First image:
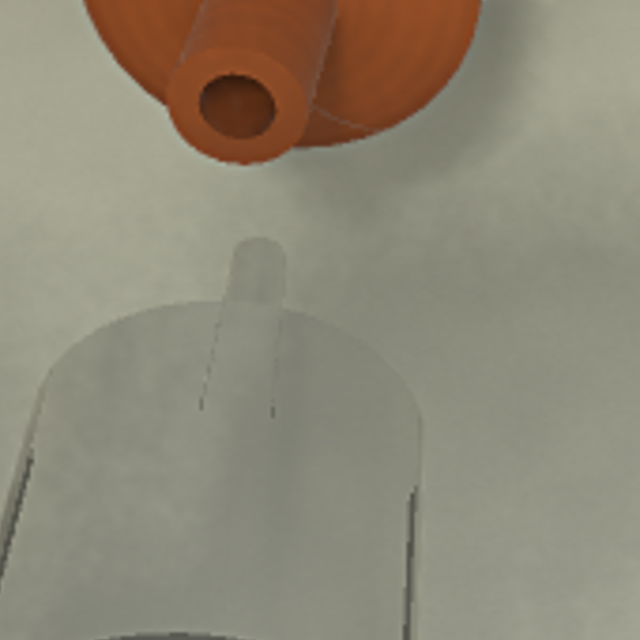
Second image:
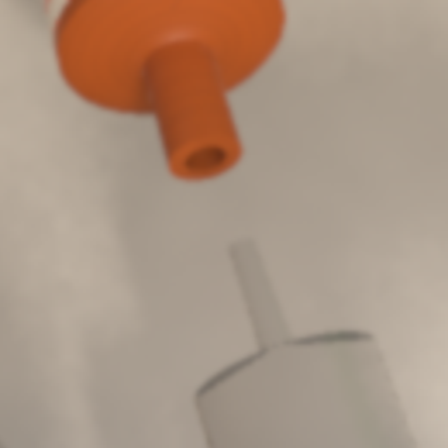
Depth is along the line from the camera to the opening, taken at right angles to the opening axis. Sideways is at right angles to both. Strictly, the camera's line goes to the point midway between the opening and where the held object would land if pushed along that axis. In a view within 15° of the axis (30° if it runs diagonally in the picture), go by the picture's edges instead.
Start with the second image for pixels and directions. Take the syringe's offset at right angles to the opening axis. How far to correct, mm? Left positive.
1.5 mm
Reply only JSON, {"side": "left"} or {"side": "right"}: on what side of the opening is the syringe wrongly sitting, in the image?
{"side": "right"}
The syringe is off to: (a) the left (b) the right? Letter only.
b
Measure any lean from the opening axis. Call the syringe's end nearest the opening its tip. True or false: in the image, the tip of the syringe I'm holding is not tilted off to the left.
False
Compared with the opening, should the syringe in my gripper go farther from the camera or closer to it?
It should go closer to the camera.
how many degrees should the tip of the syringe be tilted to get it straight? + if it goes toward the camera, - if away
-5°
